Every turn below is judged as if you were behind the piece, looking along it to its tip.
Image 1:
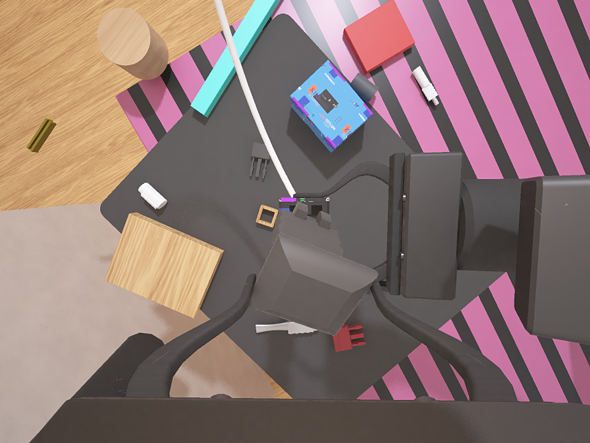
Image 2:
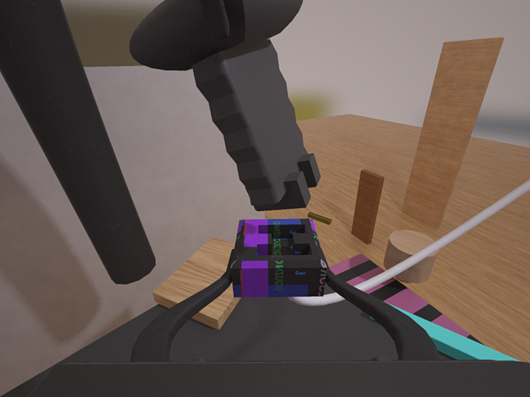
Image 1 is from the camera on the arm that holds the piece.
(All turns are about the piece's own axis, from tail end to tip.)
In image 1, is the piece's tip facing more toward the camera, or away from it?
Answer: away

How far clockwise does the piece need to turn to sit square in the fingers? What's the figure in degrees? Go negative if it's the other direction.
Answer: -25.1

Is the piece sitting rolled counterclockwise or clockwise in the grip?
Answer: clockwise
